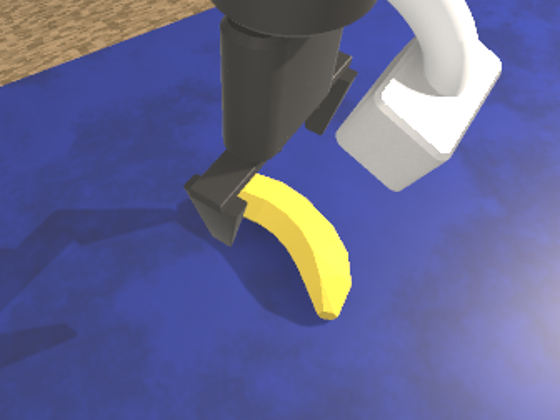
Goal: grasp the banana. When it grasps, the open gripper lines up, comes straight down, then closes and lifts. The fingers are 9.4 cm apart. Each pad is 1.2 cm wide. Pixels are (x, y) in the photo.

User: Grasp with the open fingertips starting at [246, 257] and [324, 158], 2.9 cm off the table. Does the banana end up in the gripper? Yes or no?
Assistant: No
